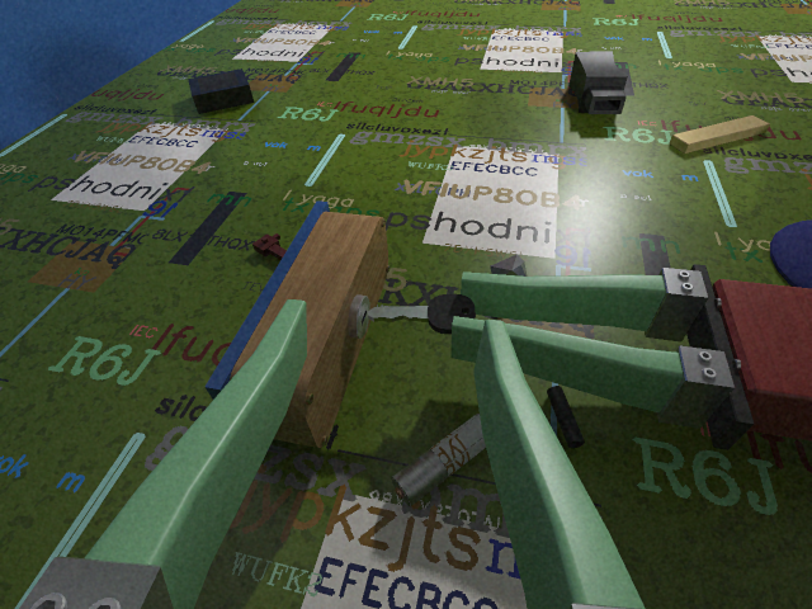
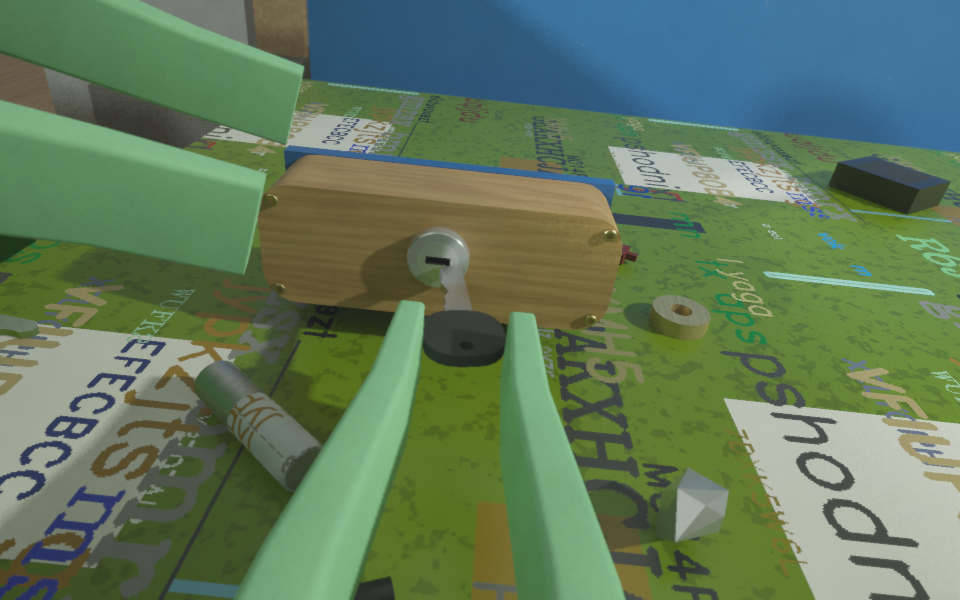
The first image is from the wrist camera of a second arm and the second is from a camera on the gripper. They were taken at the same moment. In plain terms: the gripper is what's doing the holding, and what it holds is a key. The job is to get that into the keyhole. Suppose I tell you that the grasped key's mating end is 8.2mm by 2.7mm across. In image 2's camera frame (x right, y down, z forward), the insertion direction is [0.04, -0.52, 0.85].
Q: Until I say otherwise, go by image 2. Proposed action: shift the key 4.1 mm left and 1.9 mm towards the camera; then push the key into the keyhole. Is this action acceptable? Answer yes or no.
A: No. Tilt the key's rear end 10° left and 2° away from the camera, pivoting on its tip. Then make that move, and guide it straight in.
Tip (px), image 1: [368, 314]
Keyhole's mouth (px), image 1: [363, 317]
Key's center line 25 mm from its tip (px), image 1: [419, 314]
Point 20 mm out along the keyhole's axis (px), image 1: [404, 323]
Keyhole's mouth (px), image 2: [437, 261]
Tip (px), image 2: [448, 269]
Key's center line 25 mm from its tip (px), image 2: [457, 308]
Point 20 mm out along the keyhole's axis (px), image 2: [431, 291]
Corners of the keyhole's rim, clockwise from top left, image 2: [425, 255], [450, 258], [449, 266], [424, 263]
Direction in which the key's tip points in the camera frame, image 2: [-0.15, -0.51, 0.85]
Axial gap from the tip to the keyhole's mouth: 0.9 mm
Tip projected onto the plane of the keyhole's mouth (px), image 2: [448, 268]
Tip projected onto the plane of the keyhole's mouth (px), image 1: [366, 314]
